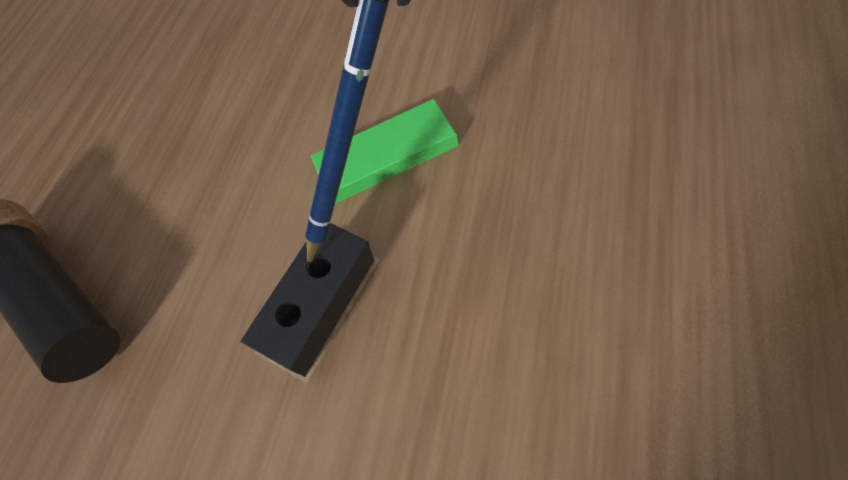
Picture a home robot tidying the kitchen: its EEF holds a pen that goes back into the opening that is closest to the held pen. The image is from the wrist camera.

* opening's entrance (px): [318, 266]
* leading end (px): [307, 267]
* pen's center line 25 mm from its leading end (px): [318, 223]
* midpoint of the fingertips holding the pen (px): [378, 1]
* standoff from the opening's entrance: 1 mm
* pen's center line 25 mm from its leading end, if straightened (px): [291, 245]
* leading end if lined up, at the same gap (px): [317, 265]
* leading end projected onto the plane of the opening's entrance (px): [308, 268]

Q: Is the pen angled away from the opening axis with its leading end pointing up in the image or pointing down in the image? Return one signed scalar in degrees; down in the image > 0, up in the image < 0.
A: 24

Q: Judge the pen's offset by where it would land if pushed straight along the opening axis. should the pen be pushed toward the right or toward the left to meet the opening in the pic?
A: toward the right
